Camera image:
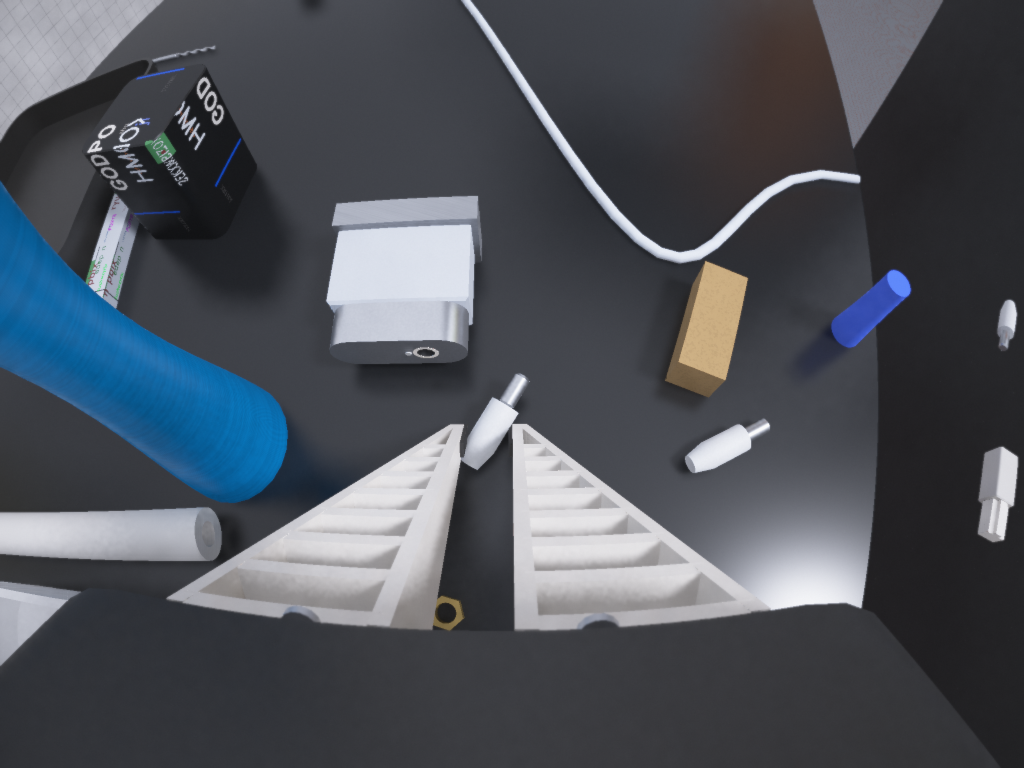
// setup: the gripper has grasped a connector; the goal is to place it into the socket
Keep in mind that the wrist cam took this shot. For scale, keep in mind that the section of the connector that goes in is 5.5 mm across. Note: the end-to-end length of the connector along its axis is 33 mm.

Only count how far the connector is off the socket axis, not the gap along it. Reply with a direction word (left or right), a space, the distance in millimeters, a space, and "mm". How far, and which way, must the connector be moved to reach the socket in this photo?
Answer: left 31.3 mm
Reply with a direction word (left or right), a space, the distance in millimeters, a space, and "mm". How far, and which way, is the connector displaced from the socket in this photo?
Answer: right 31.3 mm
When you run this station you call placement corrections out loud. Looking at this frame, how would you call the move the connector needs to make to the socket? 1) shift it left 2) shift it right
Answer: 1
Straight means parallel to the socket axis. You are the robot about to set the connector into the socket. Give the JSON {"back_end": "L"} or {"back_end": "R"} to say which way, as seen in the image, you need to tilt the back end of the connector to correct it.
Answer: {"back_end": "R"}
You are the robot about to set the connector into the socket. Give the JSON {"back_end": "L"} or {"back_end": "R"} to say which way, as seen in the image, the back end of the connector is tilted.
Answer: {"back_end": "L"}
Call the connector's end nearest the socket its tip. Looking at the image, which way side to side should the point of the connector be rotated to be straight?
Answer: Left
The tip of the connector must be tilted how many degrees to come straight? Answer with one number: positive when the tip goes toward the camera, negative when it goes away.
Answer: -17°
